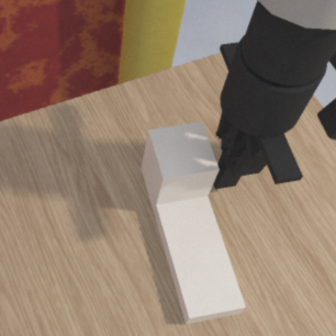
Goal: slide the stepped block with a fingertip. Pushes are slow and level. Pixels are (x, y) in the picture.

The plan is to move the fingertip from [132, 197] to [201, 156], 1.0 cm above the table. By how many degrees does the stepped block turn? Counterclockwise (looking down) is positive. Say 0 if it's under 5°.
-47
